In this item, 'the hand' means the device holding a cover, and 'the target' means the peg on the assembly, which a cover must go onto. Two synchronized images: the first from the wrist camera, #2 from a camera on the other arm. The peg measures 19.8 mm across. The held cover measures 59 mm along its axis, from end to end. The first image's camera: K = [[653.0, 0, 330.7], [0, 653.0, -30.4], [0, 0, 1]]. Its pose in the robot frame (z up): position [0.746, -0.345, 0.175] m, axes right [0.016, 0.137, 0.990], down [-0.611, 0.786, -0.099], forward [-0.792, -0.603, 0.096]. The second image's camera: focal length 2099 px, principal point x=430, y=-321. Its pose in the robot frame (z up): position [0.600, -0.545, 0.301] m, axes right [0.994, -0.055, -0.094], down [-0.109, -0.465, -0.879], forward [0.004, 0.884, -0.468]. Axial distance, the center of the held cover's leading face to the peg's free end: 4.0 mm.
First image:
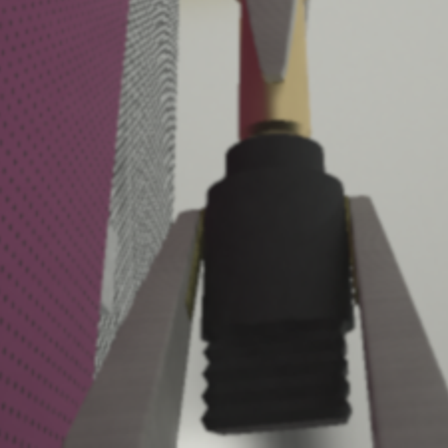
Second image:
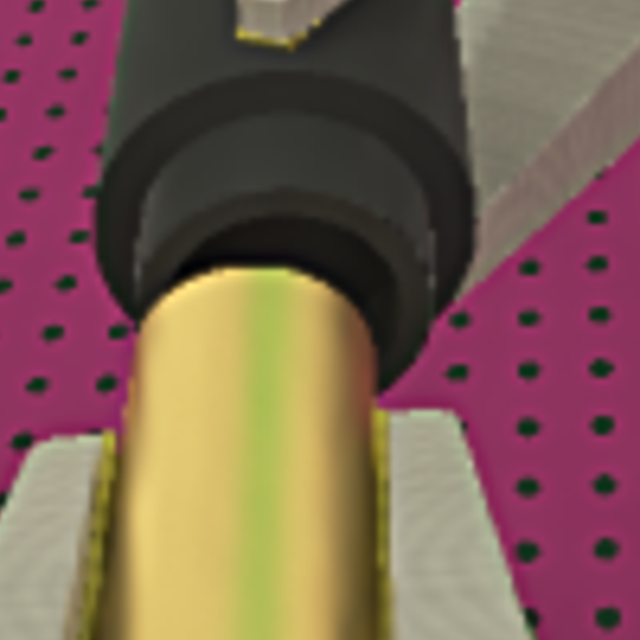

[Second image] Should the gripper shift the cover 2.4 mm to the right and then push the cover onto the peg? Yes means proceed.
No. That move goes the wrong way. Move the cover 2.4 mm to the left. Then push it straight on.
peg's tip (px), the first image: x=274, y=142
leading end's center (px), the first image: x=274, y=153
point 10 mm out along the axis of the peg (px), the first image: x=275, y=179
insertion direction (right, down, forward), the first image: [-0.07, -0.79, 0.61]
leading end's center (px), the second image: x=284, y=310
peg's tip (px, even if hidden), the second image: x=254, y=346
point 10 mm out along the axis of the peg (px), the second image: x=257, y=266
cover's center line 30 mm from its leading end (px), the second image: x=288, y=100
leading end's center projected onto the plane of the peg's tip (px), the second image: x=283, y=343
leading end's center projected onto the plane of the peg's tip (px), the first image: x=274, y=139

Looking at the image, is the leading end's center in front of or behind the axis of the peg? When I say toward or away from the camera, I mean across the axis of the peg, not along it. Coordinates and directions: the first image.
in front

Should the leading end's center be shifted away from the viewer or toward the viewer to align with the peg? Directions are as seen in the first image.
away
